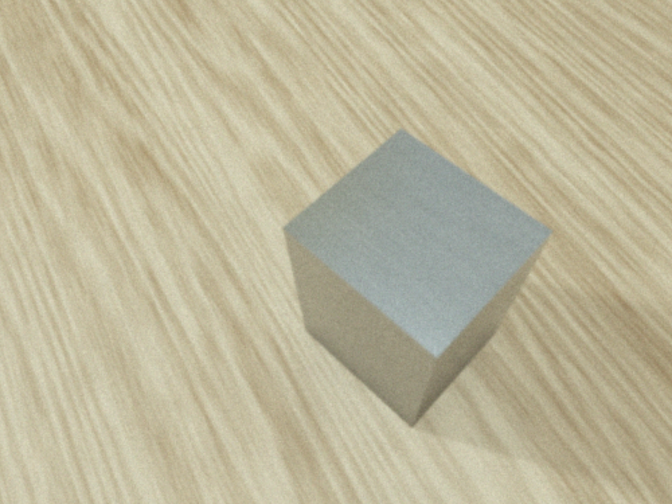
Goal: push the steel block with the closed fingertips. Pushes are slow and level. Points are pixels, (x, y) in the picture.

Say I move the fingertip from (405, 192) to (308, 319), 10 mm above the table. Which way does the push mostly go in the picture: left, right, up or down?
down

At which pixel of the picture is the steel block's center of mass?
(406, 290)

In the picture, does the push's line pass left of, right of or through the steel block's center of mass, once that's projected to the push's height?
Left of it

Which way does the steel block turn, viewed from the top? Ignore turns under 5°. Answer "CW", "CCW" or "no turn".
CCW
